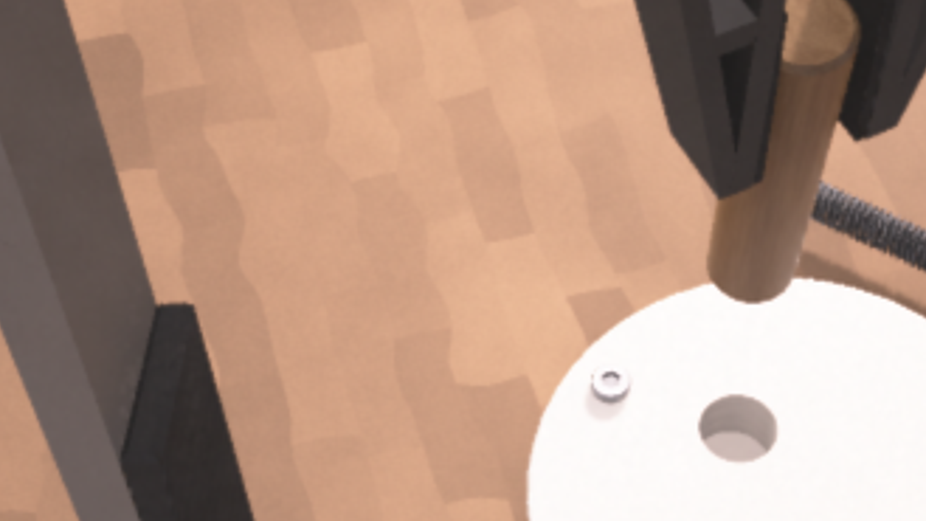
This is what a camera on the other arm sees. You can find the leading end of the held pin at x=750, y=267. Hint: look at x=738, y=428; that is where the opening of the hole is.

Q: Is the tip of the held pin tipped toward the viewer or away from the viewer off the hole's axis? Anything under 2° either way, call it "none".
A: away
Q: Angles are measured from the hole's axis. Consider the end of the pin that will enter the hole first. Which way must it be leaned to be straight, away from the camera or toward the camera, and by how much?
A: Toward the camera, 6°
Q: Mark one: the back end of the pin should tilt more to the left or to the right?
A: left
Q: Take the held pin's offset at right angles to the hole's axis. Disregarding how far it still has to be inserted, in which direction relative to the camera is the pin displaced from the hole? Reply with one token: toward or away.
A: away
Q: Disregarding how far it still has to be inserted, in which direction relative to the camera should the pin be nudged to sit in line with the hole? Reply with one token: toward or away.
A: toward
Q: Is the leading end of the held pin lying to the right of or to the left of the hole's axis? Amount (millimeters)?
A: 2.4 mm left
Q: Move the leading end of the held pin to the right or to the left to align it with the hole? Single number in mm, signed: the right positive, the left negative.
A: 2.4
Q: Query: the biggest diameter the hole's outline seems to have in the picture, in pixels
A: 80
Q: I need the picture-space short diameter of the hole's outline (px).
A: 68
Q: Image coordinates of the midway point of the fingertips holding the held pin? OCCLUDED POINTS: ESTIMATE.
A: x=783, y=129
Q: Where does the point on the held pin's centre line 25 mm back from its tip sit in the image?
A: x=772, y=171
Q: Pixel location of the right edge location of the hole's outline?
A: x=778, y=435
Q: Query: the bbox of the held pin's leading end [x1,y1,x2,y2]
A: [711, 233, 788, 301]
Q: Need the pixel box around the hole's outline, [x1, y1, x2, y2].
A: [698, 394, 778, 463]
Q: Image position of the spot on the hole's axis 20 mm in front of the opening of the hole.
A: x=750, y=361
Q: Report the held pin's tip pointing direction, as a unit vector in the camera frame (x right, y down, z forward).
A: [-0.04, 0.36, 0.93]
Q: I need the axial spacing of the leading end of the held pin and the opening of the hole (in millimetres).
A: 39.9
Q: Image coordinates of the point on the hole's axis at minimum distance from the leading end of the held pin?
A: x=763, y=286
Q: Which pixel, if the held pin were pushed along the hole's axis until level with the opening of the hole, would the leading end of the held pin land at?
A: x=726, y=411
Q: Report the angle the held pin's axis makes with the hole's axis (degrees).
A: 6
